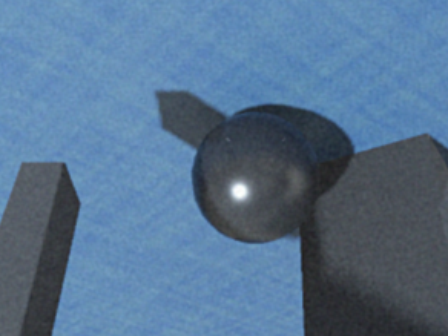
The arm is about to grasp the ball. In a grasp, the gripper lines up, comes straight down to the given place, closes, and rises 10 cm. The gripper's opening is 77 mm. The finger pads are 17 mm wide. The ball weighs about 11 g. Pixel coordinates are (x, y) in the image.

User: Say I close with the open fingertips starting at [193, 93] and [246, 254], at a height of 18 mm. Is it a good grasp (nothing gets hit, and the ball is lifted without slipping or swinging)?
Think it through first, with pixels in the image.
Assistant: Way in: clear.
The fingers overlap it by 15 mm from their tips.
Width at the pads: 32 mm
Once gripped, the pads press on it about 15° from head-on.
Weight: about 11 g
Center of mass: [255, 176], 8 mm horizontally from the middle of where it's gripped
The pads can hold that.
Answer: Yes.
